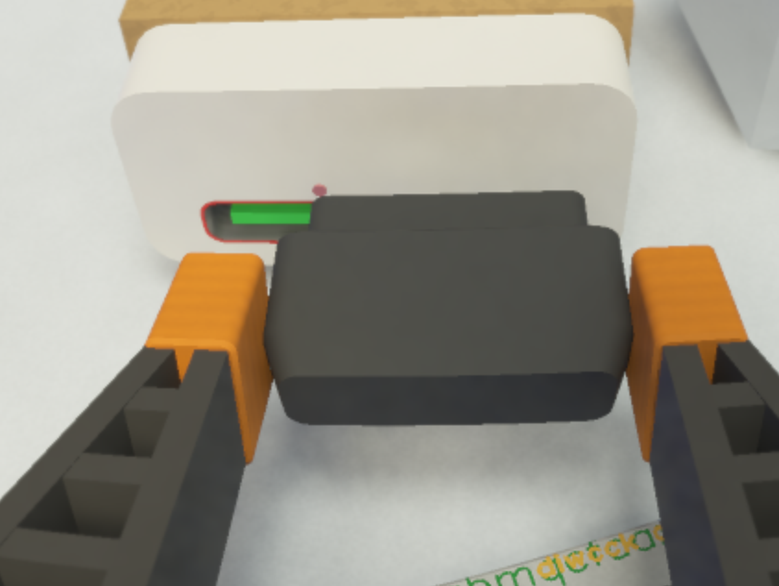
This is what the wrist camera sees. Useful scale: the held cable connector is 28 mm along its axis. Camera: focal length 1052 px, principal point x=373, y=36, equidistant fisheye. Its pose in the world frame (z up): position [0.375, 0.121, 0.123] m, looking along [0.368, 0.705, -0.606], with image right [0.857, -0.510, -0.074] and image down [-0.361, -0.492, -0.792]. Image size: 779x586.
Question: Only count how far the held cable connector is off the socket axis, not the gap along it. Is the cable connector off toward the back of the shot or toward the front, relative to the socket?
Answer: Toward the front

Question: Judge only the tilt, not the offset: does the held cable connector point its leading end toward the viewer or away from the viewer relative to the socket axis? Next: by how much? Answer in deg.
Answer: 0.2° toward

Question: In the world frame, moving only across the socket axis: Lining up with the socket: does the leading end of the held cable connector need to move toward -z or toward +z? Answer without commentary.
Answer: -z

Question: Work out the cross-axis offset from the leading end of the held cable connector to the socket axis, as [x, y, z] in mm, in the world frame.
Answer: [-14.6, 9.8, -12.4]

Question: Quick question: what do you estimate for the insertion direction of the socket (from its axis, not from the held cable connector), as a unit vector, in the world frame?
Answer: [0.56, 0.83, 0.00]
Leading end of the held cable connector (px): x=448, y=212
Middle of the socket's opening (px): x=325, y=222
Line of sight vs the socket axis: 48.1°
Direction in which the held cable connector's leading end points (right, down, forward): [0.05, -0.61, 0.79]
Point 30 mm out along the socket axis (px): x=303, y=403
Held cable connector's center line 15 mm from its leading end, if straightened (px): x=447, y=308
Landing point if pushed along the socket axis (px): x=448, y=157
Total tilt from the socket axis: 0.5°
